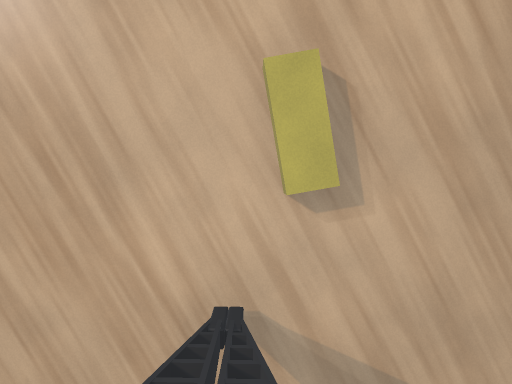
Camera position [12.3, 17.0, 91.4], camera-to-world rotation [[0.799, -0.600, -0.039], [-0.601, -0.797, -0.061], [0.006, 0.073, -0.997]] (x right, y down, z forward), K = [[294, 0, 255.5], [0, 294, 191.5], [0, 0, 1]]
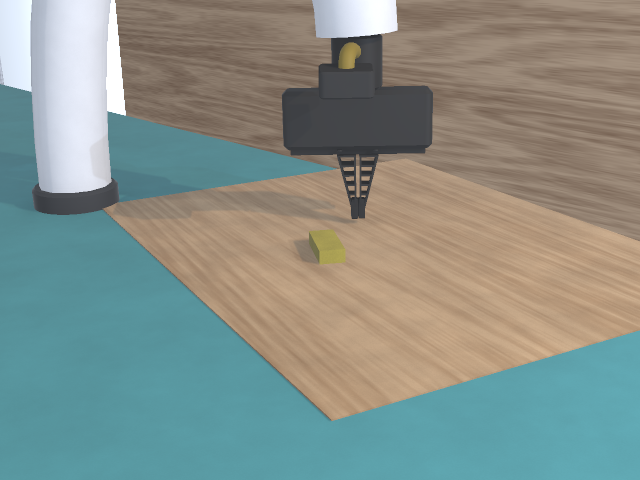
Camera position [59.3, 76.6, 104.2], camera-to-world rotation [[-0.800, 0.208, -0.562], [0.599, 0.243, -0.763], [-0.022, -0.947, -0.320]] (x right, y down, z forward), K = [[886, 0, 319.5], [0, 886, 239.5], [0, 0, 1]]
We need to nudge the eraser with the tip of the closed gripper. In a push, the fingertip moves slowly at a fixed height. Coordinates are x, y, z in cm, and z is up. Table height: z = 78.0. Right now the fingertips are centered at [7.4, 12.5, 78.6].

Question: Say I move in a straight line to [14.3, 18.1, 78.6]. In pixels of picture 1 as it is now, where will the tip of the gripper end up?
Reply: [277, 121]

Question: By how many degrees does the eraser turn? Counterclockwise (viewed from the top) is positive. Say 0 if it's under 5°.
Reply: 0

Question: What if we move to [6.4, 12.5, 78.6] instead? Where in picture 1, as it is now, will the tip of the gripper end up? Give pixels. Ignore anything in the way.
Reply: [209, 328]

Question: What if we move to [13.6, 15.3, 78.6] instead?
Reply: [303, 182]

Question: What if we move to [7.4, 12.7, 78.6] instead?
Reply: [225, 311]

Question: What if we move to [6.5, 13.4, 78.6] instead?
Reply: [200, 311]
